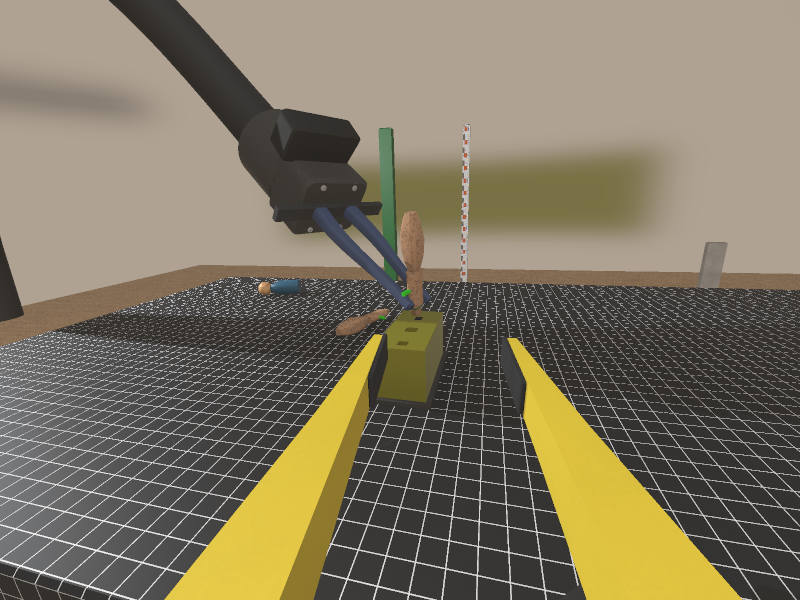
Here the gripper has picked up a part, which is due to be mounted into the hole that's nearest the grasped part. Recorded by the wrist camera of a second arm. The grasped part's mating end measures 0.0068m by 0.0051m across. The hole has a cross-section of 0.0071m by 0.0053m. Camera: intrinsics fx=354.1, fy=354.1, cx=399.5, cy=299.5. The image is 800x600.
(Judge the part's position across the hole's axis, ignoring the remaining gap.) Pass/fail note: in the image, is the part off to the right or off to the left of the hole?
Off to the left
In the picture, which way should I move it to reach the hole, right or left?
right
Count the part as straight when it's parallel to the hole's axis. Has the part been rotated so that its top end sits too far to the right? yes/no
no
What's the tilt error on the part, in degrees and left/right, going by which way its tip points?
2° right
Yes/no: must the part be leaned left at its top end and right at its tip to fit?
no
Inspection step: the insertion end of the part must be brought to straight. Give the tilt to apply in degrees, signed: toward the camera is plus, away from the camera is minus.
10°
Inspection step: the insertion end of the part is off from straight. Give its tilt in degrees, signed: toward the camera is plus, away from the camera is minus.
-10°
